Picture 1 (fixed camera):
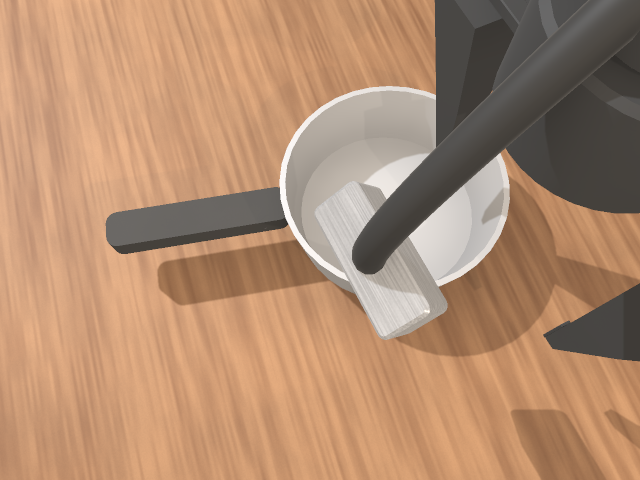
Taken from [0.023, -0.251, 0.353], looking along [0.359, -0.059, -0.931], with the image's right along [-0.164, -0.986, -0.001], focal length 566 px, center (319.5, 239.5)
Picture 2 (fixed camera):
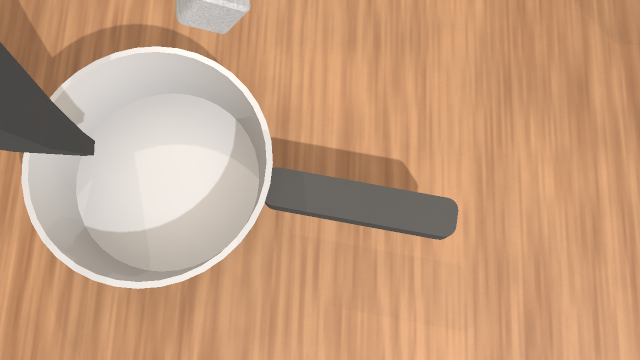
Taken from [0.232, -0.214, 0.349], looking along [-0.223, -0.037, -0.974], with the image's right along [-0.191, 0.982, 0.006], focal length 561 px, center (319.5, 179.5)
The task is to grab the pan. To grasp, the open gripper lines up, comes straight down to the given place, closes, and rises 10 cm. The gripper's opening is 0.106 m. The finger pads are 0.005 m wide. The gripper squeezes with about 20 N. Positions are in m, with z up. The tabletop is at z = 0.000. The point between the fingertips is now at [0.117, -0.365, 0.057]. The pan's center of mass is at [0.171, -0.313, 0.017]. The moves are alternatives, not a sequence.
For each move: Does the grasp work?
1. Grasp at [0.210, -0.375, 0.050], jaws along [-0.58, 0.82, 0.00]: No
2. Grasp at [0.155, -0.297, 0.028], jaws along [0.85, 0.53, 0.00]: No
